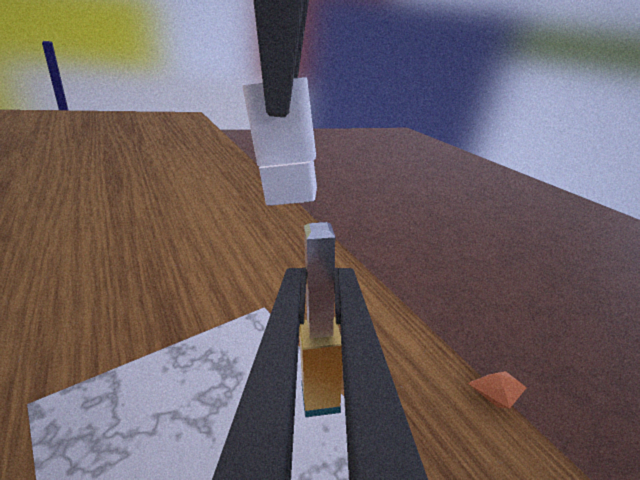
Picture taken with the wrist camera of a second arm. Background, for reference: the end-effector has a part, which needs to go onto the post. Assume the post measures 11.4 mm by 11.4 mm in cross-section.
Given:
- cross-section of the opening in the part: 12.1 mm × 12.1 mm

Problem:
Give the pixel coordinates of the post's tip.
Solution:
[319, 226]
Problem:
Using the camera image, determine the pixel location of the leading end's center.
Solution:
[292, 196]
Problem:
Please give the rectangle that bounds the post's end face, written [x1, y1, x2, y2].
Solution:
[309, 222, 329, 232]
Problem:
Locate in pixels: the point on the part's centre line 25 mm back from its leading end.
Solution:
[282, 131]
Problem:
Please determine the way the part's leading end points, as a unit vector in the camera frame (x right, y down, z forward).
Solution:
[0.11, 0.90, 0.41]
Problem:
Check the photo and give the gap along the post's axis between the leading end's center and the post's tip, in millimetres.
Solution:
12.1 mm
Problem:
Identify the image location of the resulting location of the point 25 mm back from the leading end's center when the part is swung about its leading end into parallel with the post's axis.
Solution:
[289, 132]
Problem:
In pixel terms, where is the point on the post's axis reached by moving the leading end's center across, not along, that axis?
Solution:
[318, 199]
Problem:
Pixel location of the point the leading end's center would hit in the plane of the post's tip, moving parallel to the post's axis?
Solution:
[294, 223]
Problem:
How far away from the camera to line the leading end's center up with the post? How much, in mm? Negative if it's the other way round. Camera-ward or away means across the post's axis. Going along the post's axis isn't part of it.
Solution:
-4.0
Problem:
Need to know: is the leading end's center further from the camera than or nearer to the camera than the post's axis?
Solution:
further
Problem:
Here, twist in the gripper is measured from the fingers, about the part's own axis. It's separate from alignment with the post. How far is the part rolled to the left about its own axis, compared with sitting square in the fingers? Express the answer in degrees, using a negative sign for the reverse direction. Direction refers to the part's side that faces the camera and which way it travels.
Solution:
1
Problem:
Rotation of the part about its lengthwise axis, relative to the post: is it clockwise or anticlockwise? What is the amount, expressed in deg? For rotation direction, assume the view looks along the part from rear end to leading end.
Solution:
clockwise, 9°
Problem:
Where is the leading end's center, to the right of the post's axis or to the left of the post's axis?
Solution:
left
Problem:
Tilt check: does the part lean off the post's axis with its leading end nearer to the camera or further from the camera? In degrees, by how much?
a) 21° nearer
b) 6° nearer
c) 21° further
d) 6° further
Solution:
b
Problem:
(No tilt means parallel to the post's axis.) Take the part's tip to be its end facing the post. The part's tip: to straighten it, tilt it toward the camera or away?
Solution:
Away, by 6°.
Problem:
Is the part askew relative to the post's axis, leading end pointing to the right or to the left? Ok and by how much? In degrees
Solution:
right, 6°
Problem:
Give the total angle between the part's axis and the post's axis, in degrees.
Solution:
9°
